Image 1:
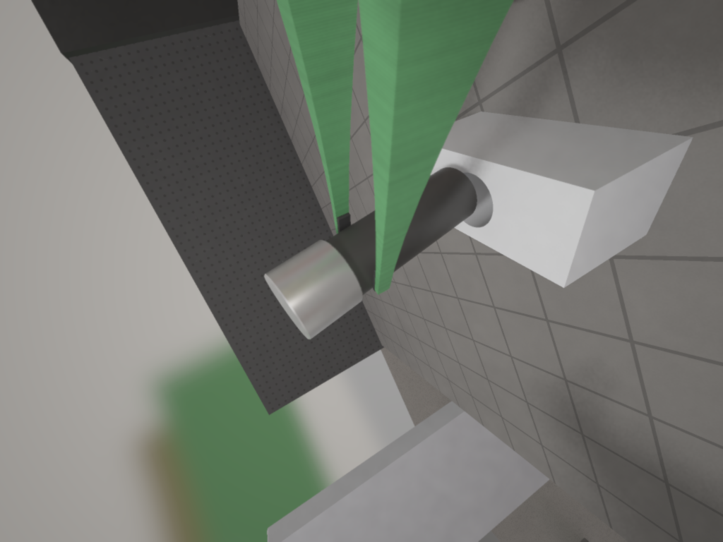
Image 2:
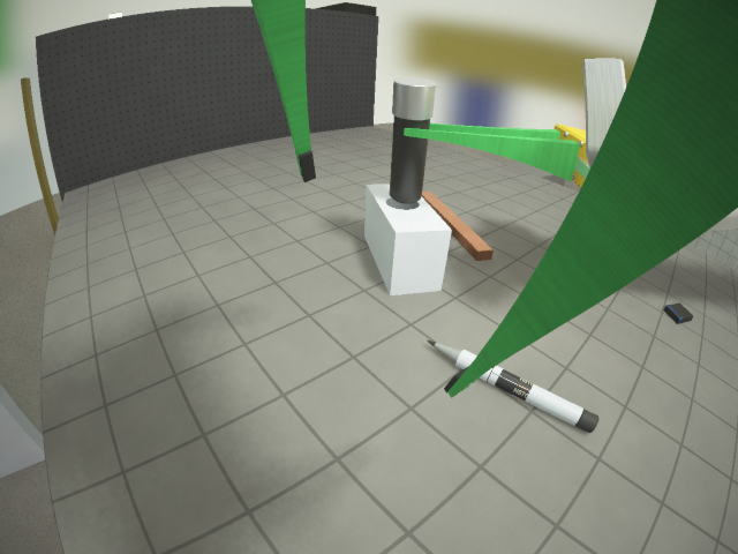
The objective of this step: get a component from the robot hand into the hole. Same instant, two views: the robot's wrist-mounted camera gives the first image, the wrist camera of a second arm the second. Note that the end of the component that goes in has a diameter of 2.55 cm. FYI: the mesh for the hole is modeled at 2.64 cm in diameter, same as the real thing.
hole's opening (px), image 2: (402, 203)
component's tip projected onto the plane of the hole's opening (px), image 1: (461, 189)
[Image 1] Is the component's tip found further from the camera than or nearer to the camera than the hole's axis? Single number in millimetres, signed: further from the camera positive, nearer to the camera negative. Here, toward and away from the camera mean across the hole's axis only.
2.7
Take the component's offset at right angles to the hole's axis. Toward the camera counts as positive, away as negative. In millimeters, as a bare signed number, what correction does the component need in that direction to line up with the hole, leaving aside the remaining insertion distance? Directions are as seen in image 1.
2.7
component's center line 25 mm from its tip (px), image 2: (407, 168)
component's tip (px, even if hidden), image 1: (456, 191)
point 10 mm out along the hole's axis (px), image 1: (453, 209)
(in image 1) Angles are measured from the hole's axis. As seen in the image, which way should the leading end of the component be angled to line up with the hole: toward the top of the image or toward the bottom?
bottom
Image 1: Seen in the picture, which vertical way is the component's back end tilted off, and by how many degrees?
Down, 8°
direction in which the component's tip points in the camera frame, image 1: [0.77, -0.54, 0.34]
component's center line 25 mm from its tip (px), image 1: (418, 217)
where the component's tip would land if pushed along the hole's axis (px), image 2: (404, 200)
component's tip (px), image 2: (405, 196)
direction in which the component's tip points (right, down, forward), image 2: [-0.02, 0.73, 0.68]
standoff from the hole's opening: 3.0 mm
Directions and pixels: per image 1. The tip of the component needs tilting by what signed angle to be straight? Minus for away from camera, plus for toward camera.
+6°
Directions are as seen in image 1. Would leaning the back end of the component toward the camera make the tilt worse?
Yes
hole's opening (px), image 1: (470, 200)
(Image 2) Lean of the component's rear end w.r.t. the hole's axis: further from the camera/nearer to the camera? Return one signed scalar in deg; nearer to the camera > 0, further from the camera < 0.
9
